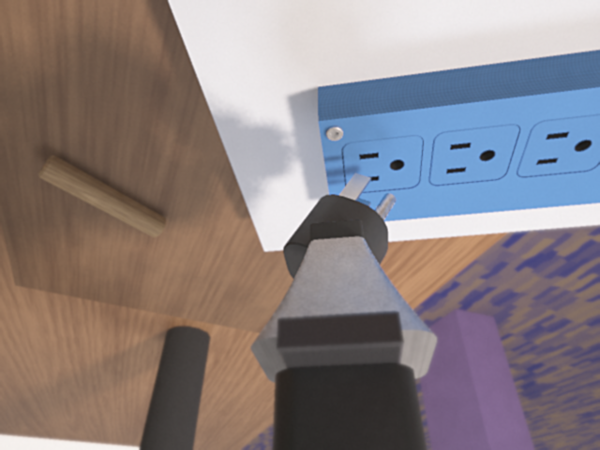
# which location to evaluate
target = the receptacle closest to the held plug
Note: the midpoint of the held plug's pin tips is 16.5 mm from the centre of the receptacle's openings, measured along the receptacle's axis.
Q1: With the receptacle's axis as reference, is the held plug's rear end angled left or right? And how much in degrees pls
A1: Left, 31°

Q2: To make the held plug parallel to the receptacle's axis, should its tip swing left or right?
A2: Left

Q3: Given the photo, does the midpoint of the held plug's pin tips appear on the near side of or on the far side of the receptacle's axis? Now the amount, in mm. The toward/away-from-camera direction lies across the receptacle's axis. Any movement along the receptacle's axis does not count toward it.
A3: Near side, 3.0 mm

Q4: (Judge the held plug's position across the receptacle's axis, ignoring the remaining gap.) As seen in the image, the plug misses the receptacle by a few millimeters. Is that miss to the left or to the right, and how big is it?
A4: To the left, 3.8 mm

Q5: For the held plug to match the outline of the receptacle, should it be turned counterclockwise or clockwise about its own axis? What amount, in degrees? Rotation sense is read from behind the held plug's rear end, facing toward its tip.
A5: Counterclockwise, 1°

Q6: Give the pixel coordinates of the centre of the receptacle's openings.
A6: (382, 166)

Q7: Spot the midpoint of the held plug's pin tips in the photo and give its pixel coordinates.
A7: (376, 192)

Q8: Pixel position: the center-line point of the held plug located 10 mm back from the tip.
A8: (364, 210)

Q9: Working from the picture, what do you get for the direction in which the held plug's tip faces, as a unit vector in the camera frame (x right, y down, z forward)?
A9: [0.53, -0.69, 0.50]

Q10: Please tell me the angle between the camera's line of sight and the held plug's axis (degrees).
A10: 50°

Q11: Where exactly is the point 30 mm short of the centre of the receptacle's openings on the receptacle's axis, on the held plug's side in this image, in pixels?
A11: (391, 223)

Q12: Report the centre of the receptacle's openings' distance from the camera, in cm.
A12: 17.1 cm

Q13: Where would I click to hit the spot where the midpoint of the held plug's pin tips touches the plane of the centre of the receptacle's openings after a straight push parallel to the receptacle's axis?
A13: (372, 162)
